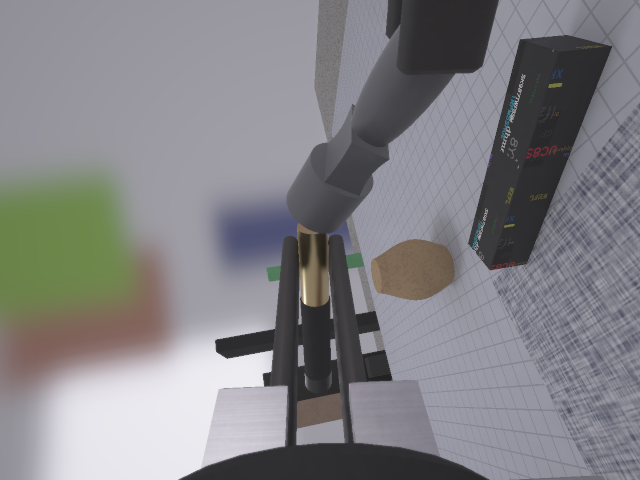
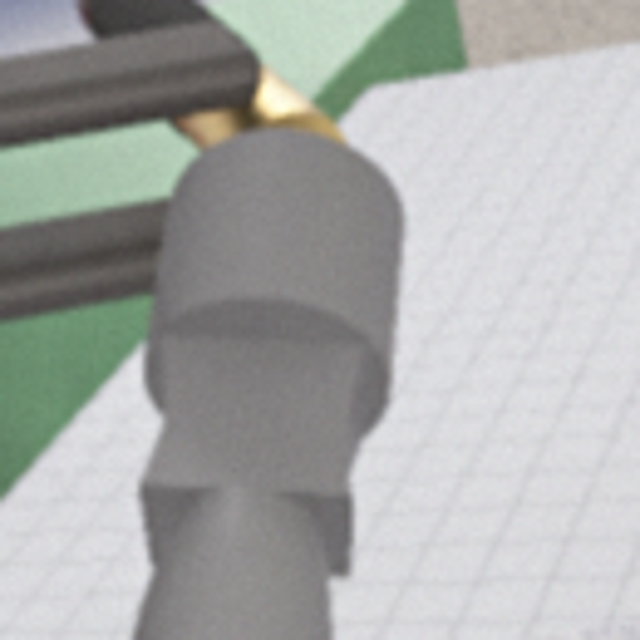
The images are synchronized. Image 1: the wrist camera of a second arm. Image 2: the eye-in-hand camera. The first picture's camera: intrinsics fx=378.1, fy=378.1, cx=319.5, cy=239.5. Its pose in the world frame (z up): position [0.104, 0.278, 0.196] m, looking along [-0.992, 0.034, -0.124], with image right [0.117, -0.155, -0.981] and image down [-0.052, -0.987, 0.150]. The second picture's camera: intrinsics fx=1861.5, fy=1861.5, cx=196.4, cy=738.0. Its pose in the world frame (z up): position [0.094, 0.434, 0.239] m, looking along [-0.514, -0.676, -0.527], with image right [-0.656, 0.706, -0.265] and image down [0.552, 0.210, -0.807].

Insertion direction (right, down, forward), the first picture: [0.02, 0.85, 0.53]

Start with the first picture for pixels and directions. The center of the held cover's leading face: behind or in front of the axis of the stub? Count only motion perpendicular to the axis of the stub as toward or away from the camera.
In front

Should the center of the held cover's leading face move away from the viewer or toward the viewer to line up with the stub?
Away
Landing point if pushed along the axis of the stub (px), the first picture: (316, 230)
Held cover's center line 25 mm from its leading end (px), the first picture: (346, 164)

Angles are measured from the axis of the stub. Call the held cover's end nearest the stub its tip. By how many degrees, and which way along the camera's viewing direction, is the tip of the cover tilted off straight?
23° away from the camera
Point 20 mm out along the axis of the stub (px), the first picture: (310, 181)
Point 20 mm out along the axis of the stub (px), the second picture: (347, 223)
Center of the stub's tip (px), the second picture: (295, 171)
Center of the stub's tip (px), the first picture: (312, 226)
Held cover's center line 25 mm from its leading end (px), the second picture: (263, 403)
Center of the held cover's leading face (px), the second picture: (287, 219)
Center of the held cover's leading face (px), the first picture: (315, 207)

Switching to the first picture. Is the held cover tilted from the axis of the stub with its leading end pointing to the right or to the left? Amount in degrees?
26° left

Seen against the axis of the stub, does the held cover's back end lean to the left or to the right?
Right
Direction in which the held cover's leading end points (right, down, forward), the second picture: [0.12, -0.86, 0.49]
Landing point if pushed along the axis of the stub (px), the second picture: (261, 191)

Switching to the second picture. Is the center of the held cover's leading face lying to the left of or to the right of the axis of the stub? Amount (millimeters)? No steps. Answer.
3.8 mm left

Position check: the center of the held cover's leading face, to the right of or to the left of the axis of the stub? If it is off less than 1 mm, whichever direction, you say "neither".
Left

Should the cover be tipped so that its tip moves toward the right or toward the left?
Its tip should move toward the left.
